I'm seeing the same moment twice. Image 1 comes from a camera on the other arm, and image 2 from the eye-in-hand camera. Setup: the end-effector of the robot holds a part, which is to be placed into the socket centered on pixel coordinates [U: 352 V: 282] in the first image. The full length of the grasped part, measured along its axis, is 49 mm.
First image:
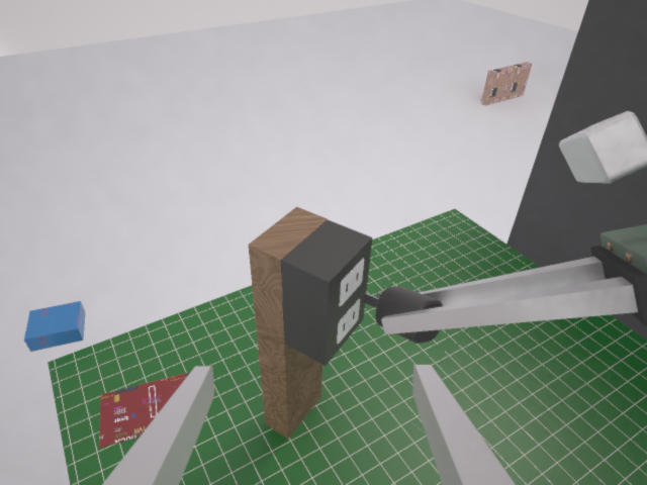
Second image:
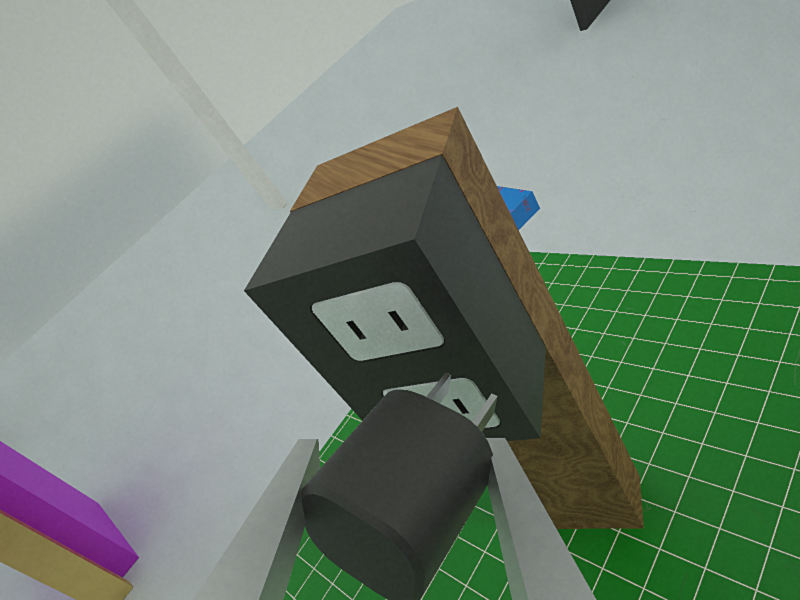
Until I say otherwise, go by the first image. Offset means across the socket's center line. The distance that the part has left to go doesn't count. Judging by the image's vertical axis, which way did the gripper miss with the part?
Down
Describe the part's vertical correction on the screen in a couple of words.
Move it up
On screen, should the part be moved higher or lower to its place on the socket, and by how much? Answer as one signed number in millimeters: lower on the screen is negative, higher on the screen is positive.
+3.8 mm
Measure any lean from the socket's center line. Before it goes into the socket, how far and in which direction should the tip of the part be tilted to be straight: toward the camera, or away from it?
21° toward the camera
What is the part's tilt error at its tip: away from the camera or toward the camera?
The tip is off by 21° away from the camera.
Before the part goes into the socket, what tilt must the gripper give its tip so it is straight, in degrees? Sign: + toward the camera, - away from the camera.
+21°
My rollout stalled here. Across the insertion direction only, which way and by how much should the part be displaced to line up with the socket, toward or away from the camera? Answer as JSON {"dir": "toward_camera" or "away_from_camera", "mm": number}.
{"dir": "toward_camera", "mm": 27.7}
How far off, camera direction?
27.7 mm too far from the camera.
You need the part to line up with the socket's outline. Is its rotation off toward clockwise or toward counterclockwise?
It's off toward clockwise.
